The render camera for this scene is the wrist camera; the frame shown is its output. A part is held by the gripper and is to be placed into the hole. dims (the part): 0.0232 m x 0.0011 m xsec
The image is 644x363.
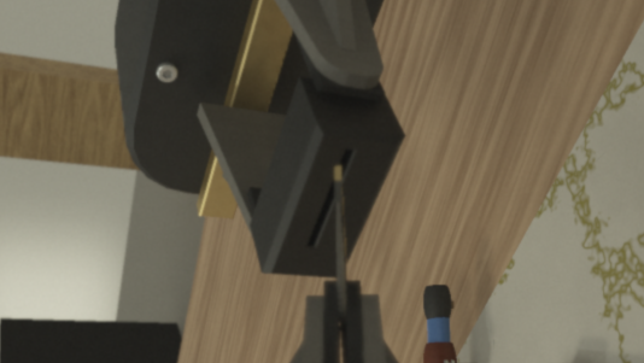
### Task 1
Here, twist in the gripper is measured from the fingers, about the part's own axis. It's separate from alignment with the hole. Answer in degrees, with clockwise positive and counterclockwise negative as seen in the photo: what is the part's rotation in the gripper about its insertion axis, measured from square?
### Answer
-2°
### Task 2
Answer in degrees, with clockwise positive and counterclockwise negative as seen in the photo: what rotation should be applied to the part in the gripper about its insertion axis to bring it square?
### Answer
+2°
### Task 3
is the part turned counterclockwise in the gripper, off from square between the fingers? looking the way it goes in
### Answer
yes
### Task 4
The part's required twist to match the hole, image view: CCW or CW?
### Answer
CW
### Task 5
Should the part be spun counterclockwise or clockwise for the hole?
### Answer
Clockwise
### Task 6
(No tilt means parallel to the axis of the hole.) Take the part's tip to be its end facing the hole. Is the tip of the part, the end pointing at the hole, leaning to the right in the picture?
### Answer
Yes
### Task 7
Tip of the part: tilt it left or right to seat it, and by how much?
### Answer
Left by 12°
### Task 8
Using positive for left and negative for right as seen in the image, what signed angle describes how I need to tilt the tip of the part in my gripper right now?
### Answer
12°
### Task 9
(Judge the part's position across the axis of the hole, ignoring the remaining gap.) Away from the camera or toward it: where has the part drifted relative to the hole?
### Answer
Toward it
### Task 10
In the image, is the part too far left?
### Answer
No
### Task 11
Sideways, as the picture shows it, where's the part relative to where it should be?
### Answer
Too far right
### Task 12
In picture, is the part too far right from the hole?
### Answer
Yes
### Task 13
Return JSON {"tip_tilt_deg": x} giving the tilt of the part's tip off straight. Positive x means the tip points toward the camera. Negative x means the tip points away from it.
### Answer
{"tip_tilt_deg": -7}
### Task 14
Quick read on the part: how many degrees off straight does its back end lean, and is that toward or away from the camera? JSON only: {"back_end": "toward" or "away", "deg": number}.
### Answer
{"back_end": "toward", "deg": 7}
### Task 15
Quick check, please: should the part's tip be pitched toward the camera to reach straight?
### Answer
Yes
